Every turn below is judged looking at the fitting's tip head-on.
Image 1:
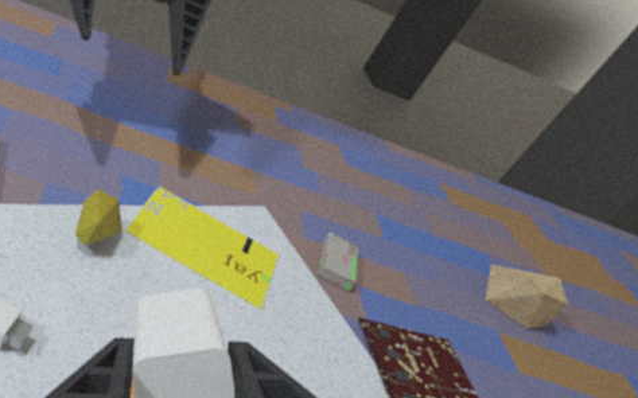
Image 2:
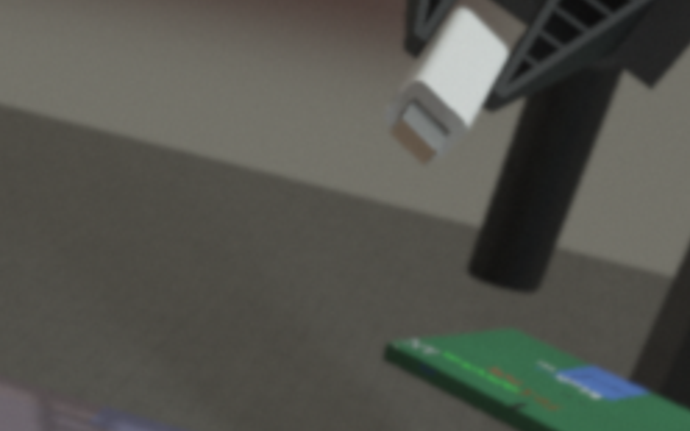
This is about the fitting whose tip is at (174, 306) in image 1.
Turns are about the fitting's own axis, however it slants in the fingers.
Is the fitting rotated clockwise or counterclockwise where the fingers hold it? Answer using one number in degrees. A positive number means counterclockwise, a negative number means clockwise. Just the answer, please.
-10
